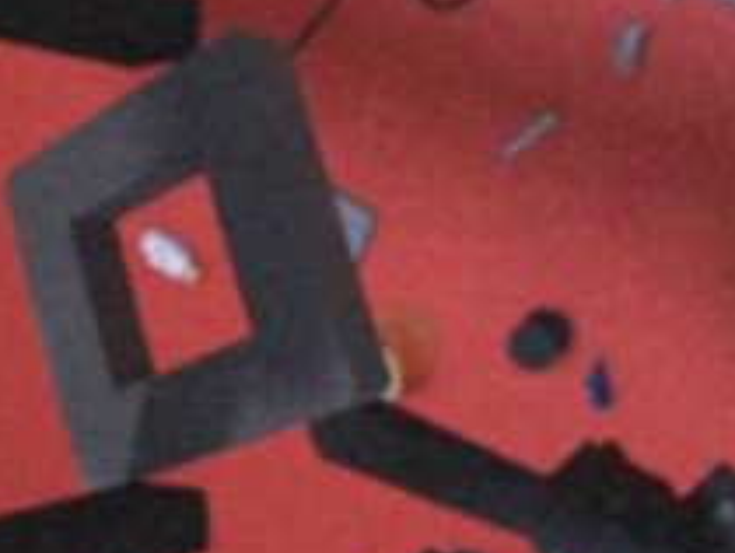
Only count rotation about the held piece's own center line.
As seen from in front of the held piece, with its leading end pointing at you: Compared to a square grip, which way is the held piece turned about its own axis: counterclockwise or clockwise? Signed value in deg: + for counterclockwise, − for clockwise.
-19
